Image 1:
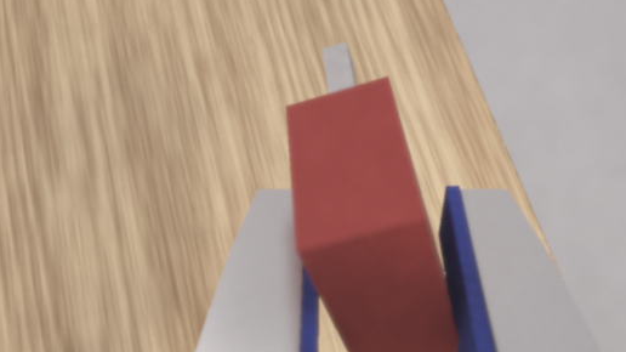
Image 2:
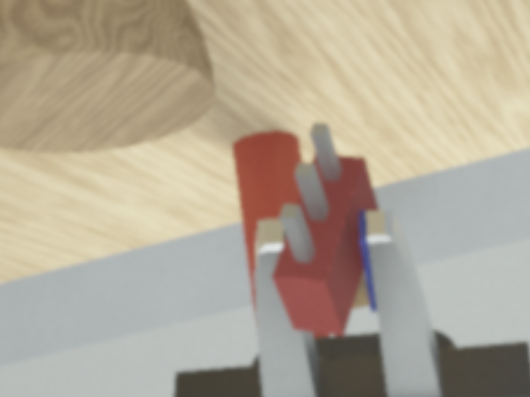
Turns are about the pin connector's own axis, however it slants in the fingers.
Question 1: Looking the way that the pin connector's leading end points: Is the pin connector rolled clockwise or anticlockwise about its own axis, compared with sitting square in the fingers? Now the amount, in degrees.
Anticlockwise, 17°

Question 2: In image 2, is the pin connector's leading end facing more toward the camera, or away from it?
Toward

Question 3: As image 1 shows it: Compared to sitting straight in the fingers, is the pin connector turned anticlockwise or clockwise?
Anticlockwise

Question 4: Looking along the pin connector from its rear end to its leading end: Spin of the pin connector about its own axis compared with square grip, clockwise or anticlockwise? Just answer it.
Anticlockwise

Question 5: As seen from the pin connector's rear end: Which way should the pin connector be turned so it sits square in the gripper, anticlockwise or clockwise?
Clockwise
